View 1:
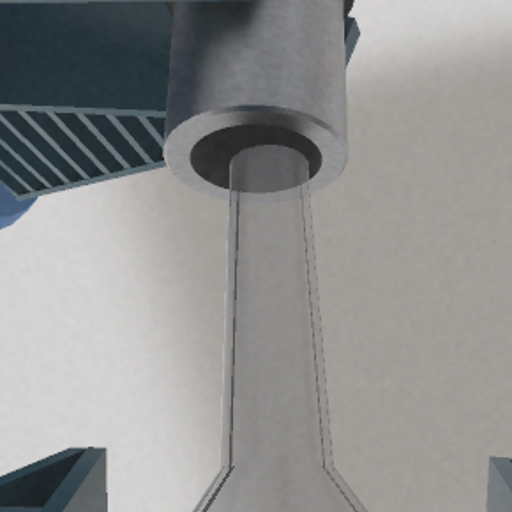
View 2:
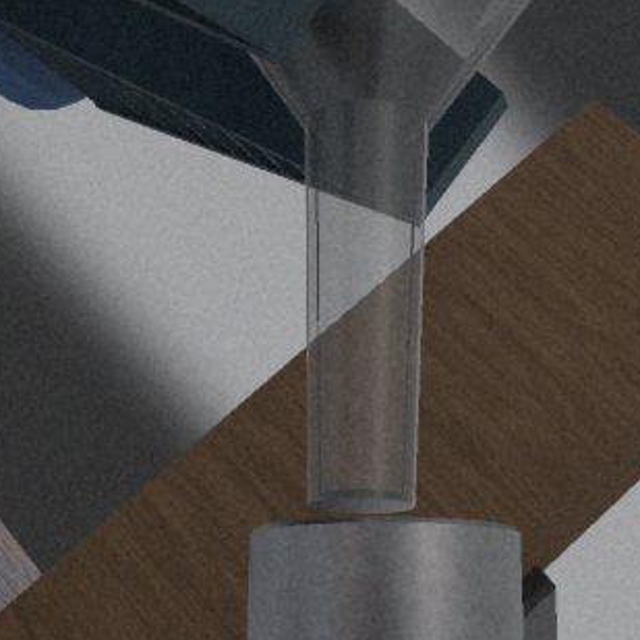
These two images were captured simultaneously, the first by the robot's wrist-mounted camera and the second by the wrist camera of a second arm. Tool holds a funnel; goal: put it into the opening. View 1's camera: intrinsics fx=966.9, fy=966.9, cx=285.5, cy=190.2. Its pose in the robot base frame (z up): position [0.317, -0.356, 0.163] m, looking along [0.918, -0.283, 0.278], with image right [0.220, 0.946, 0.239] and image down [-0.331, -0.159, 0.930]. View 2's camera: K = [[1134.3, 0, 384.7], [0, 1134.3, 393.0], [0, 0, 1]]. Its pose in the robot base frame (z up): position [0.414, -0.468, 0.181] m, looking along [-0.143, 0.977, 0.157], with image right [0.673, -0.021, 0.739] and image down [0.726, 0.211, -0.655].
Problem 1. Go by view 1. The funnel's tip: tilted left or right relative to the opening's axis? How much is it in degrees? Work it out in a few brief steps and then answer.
Tip at [268, 165]
30 mm back along its center line: [277, 467]
If it were straight, that would be at [265, 467]
The difference has a component of 11.6 px right
At about 11.72 px/mm, that's 11.6 / 11.72 = 1.0 mm
Its back end leans asin(1.0 / 30) = 2° that way, so its tip points left
Final answer: left, 2°
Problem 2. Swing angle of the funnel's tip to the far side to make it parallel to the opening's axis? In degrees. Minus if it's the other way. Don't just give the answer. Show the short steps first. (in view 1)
If it were straight, the funnel would be seen about 59° from end-on
It's seen about 59° from end-on
Its back end leans 59 - 59 = 0°
Final answer: 0
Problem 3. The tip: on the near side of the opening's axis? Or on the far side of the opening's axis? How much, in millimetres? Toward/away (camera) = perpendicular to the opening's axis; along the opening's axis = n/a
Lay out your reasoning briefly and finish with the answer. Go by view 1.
View 1: tip at [268, 165], opening at [256, 160]
View 2: tip at [361, 506], opening at [385, 530]
Let g be the gap along the axis, d the offset away from view 1's camera, and s the offset to the right in view 1
s ≈ 1.3 mm
In view 1 it looks 0.5 mm out along the axis: 0.86 g + 0.52 d = 0.5
In view 2 it looks -1.7 mm across the axis (right is positive): 0.94 d + 0.33 s = -1.7
Solving: g = 2.0 mm, d = -2.3 mm
Final answer: near side, 2.3 mm
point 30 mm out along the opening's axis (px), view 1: [250, 451]
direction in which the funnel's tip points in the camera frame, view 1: [-0.03, -0.87, 0.49]
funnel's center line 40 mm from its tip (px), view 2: [368, 21]
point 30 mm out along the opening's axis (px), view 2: [385, 139]
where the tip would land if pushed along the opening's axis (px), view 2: [361, 532]
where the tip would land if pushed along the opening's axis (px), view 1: [269, 149]
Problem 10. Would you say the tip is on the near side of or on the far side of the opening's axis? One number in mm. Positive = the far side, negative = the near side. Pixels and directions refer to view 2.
2.0
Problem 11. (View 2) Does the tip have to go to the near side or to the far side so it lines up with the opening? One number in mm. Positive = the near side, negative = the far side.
2.0
